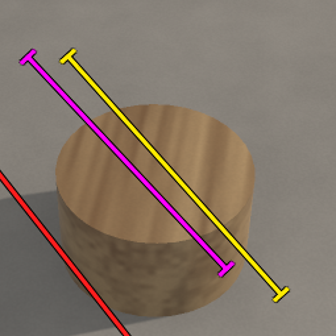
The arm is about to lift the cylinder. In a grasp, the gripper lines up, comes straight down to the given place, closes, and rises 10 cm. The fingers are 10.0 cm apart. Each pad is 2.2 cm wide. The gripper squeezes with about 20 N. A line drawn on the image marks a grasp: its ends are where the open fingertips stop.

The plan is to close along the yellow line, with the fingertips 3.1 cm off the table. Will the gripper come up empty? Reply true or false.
true
